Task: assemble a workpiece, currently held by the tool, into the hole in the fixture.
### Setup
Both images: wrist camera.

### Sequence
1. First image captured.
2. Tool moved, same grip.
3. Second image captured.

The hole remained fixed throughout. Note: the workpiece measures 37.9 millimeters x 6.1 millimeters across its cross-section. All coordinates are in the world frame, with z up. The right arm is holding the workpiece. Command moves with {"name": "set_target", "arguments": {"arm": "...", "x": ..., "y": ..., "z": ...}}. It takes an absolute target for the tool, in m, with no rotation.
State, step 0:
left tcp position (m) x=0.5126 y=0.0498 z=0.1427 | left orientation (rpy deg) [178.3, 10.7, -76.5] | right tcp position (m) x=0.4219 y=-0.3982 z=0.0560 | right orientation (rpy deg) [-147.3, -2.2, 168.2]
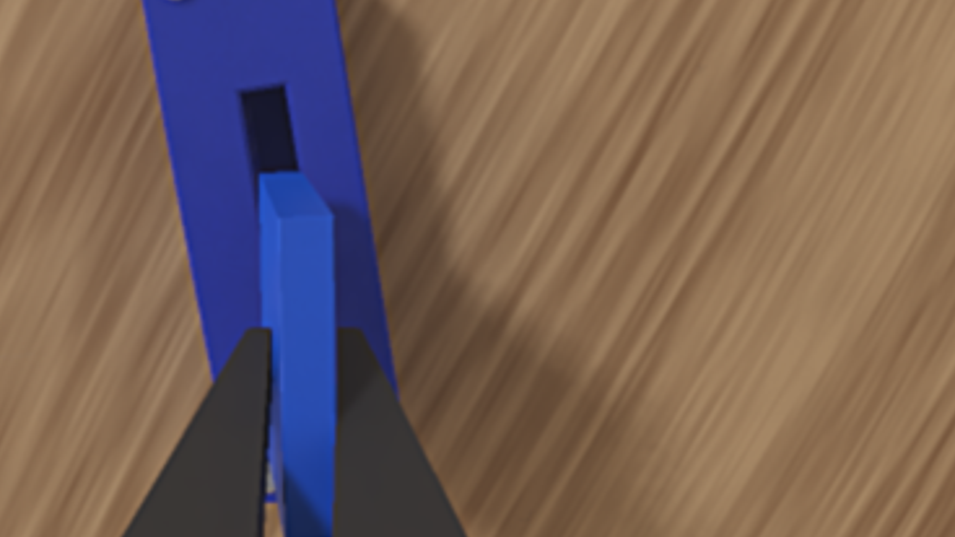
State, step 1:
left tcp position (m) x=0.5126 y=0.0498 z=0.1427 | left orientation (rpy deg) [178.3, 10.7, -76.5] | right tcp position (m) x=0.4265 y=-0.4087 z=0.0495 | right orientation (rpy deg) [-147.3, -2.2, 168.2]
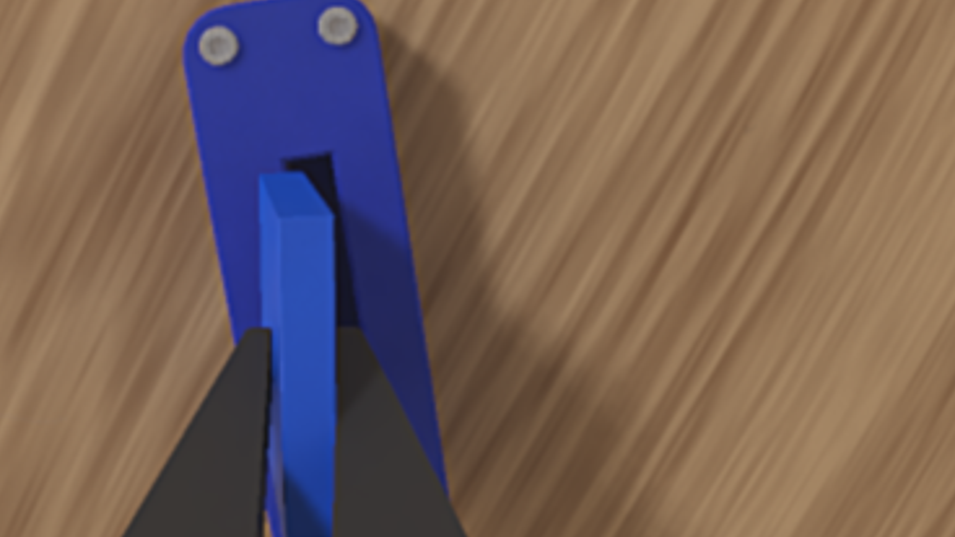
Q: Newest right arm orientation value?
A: [-147.3, -2.2, 168.2]

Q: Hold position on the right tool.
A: {"name": "set_target", "arguments": {"arm": "right", "x": 0.4265, "y": -0.4087, "z": 0.0495}}

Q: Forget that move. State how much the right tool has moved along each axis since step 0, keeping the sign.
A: x=0.0046 y=-0.0105 z=-0.0065
